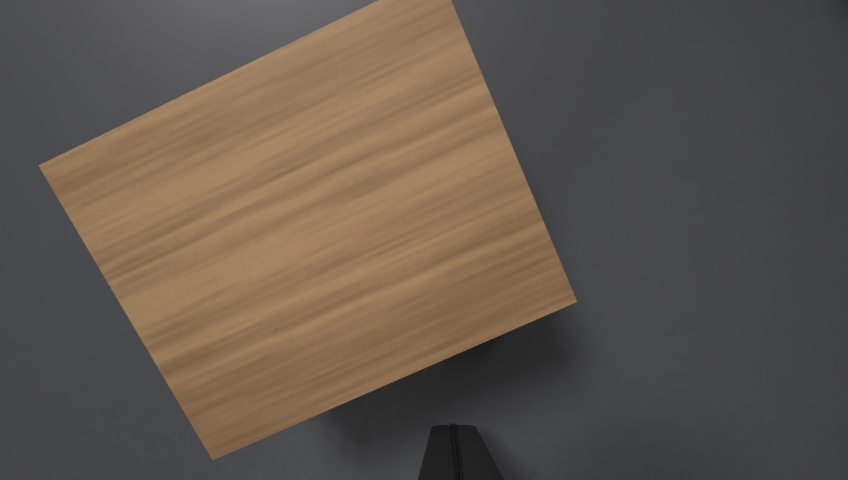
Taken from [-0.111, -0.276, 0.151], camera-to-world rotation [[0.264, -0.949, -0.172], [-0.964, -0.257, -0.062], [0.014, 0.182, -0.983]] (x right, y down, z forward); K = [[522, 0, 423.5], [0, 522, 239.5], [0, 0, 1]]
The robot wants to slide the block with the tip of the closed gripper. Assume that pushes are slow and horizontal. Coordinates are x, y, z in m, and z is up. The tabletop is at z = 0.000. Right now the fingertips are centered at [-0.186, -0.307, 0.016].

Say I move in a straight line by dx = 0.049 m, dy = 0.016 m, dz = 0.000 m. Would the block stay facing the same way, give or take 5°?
No
